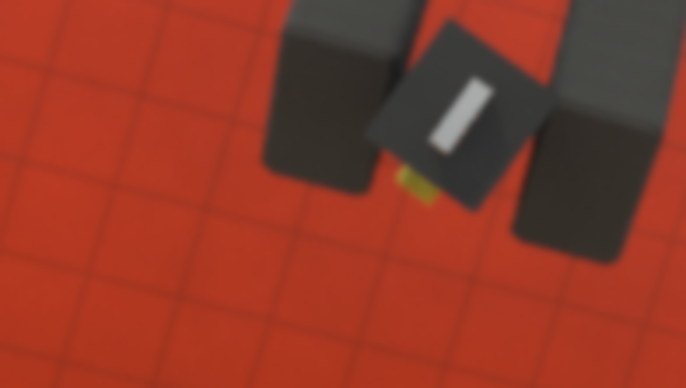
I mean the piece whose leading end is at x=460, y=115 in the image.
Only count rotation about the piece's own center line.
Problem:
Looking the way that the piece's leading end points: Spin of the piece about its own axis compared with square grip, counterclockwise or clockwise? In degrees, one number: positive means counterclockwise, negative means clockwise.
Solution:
20

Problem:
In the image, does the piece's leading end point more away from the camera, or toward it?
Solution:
Toward
